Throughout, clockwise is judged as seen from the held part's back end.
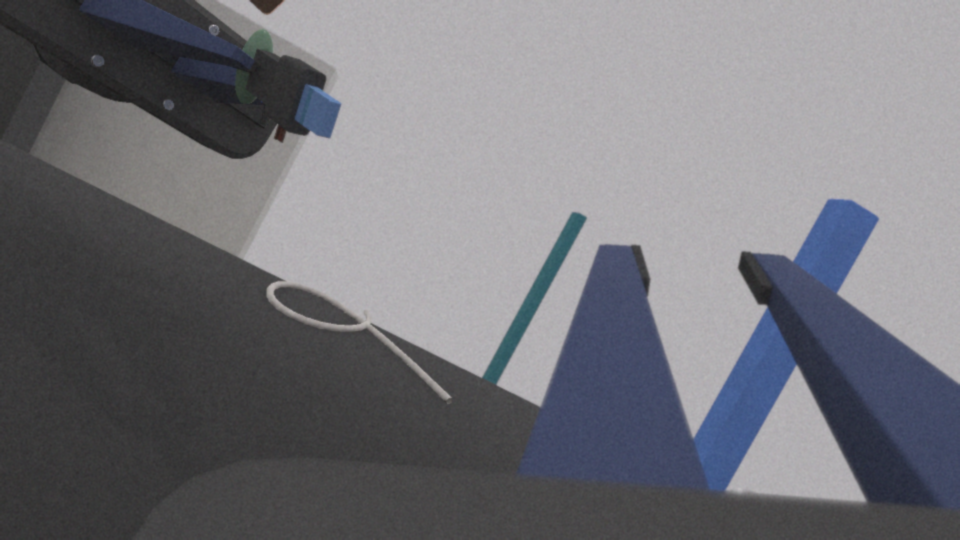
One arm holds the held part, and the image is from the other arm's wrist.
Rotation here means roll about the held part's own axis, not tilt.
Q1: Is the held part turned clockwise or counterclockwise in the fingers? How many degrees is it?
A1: clockwise, 20.5°
